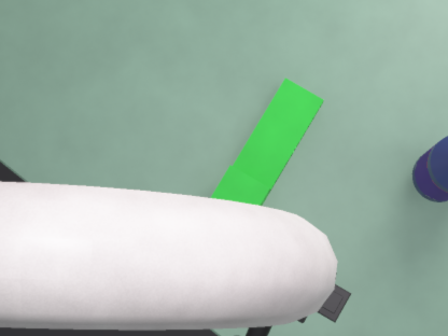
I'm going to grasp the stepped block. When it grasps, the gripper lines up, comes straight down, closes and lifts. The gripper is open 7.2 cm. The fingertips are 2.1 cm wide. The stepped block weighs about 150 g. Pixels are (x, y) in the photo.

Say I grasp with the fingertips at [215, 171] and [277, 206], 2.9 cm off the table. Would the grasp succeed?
Yes.
